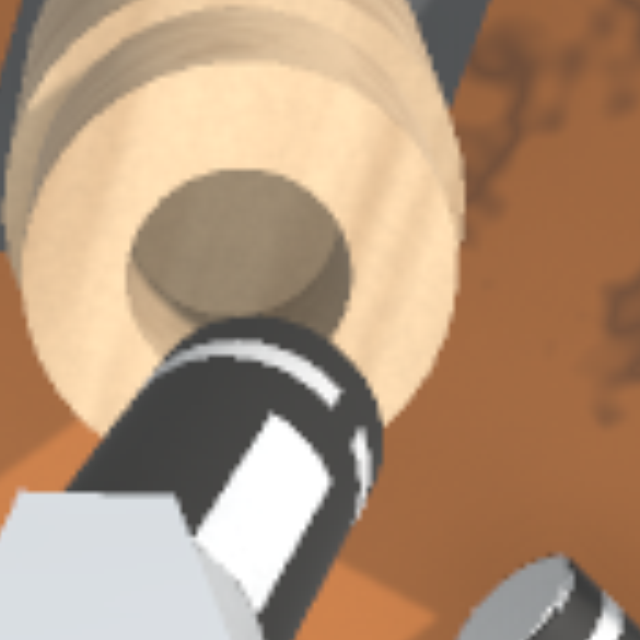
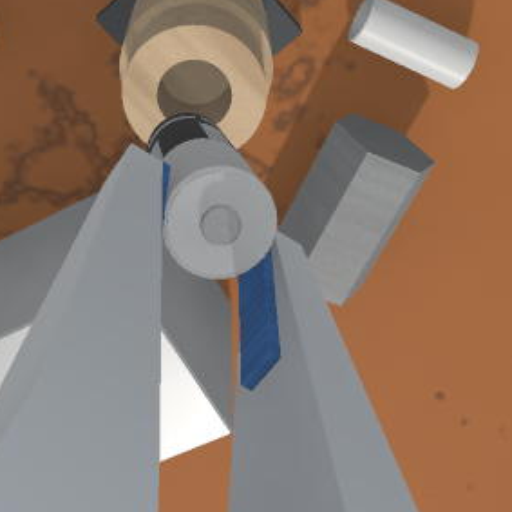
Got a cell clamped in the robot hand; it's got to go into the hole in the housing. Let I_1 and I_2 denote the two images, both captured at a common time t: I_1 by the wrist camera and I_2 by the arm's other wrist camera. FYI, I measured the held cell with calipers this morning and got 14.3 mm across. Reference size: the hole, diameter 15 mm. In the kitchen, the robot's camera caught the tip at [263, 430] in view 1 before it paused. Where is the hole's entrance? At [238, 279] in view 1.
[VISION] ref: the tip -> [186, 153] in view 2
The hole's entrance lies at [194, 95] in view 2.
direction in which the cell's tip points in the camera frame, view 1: [0.30, -0.48, 0.82]
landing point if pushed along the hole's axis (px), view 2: [191, 98]
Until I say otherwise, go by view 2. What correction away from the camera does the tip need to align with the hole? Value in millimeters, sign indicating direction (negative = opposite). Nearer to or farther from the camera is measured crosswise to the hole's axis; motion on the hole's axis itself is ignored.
-0.5
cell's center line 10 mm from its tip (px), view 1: [219, 500]
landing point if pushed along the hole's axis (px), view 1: [250, 284]
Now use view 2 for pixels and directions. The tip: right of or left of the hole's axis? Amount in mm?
0.6 mm left
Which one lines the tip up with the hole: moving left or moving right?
right
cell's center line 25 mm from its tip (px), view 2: [200, 182]
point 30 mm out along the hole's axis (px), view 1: [252, 447]
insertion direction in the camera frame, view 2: [0.03, -0.47, 0.88]
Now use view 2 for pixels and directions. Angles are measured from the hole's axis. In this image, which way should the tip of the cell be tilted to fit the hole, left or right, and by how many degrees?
Right, 5 degrees
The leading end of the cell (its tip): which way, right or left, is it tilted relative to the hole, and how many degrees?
Left, 5°
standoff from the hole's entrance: 26.6 mm
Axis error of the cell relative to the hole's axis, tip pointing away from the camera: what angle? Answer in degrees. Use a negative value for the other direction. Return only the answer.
15
